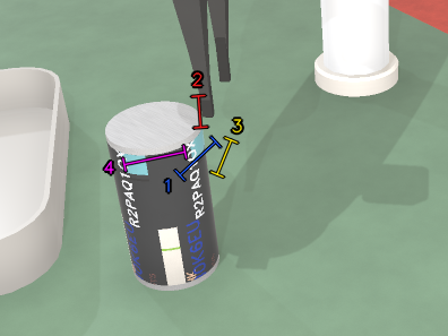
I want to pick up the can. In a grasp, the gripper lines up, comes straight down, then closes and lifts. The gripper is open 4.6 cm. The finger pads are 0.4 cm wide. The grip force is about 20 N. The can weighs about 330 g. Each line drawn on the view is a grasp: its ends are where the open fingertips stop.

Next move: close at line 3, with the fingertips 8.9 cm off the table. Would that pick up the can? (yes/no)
no
